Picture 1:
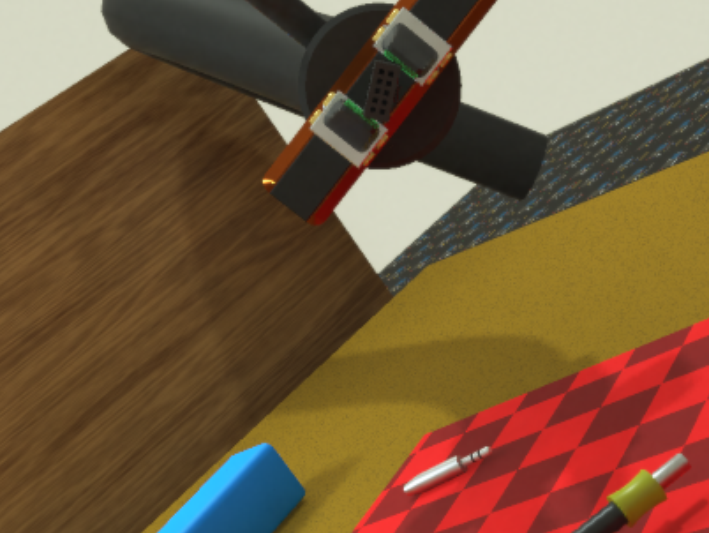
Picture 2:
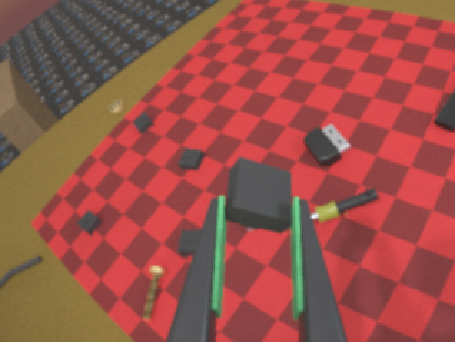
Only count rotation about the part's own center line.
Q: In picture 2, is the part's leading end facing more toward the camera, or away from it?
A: away
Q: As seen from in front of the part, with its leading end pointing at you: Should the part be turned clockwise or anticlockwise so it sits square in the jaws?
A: clockwise
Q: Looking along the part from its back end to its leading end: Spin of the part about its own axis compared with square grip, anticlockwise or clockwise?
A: clockwise
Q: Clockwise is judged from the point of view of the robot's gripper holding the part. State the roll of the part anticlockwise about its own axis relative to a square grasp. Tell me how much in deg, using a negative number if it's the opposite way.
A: -25
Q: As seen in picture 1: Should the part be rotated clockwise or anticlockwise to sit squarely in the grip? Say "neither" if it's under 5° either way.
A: clockwise
